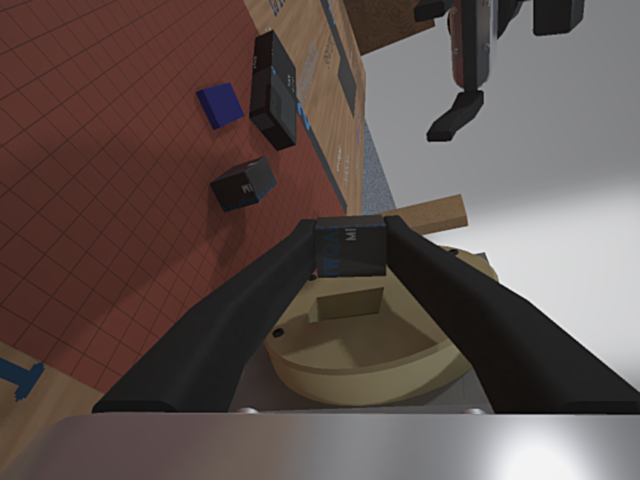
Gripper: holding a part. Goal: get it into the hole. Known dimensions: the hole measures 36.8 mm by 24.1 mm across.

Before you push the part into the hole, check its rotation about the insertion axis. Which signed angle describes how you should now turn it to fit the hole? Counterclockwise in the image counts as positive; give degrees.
-12°
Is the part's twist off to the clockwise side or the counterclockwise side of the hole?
counterclockwise
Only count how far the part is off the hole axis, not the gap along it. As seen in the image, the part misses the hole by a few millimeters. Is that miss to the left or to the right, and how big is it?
To the right, 8.4 mm
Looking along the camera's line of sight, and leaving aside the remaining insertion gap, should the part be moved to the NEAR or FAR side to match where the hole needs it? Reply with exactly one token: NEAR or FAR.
NEAR
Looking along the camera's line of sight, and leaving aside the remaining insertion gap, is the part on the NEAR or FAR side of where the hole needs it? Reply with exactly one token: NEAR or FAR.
FAR
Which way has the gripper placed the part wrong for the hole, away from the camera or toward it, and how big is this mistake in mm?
Away from the camera, 2.2 mm.
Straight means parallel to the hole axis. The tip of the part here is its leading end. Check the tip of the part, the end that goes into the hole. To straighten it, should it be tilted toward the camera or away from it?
Toward the camera
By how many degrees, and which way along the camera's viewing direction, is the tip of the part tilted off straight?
4° away from the camera
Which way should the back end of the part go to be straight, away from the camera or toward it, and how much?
Away from the camera, 4 degrees.
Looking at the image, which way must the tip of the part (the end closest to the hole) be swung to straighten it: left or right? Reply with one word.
right
